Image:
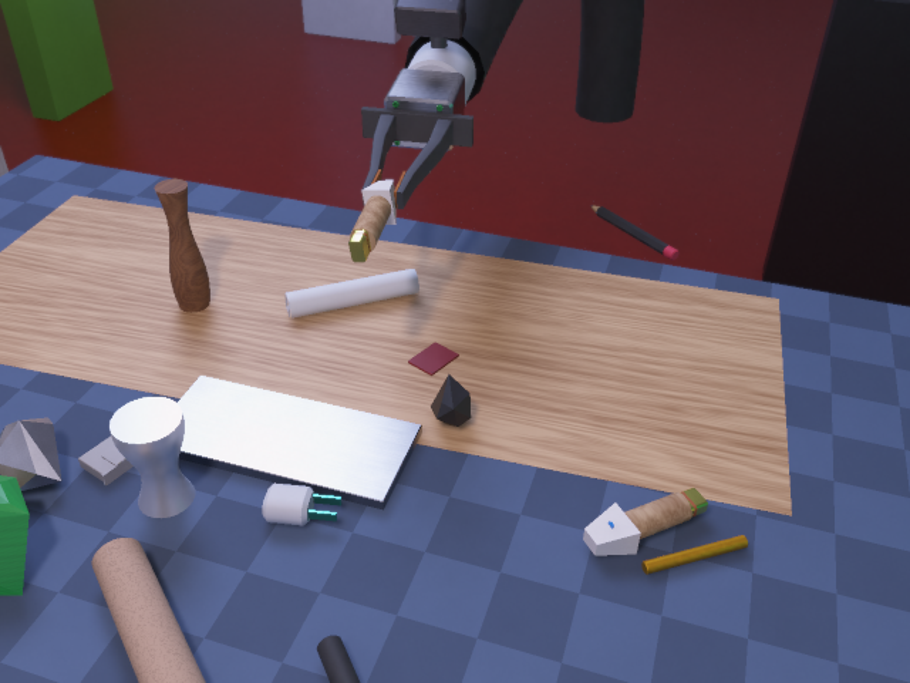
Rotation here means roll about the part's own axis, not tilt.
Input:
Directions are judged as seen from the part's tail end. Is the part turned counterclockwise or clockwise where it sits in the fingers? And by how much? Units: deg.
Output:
clockwise, 7 deg
